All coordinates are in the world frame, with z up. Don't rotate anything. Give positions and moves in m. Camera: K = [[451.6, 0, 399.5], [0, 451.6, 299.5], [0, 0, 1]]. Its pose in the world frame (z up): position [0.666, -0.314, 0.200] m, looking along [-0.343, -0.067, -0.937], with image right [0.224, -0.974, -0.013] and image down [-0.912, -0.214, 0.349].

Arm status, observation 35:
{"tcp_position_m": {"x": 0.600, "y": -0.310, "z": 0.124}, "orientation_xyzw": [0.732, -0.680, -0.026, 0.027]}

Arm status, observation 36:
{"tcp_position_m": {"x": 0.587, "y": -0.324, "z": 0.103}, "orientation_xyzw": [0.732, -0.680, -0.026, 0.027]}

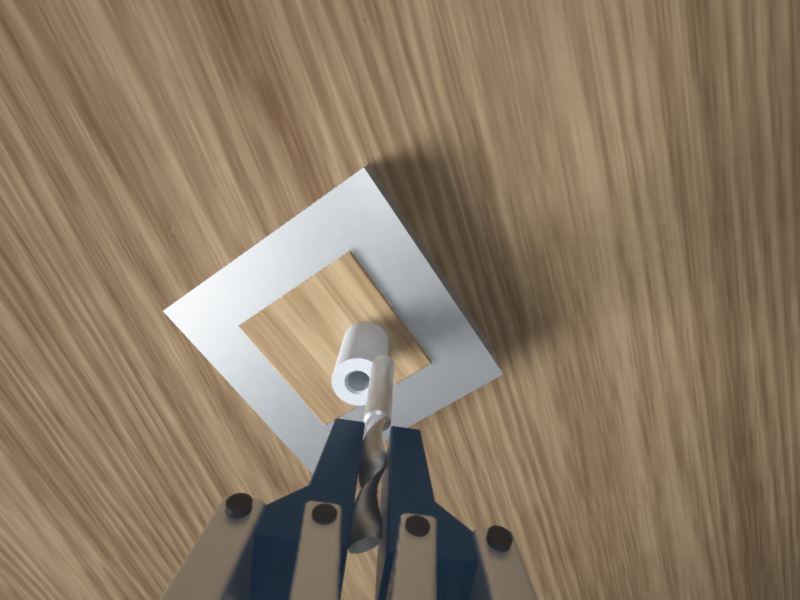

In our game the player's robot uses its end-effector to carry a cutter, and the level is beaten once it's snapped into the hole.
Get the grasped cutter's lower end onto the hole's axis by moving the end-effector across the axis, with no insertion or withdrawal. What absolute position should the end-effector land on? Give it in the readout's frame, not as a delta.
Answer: {"x": 0.577, "y": -0.317, "z": 0.103}
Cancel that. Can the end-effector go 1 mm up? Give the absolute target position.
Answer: {"x": 0.587, "y": -0.324, "z": 0.104}
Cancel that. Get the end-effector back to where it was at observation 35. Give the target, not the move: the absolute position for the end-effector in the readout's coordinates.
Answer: {"x": 0.600, "y": -0.310, "z": 0.124}
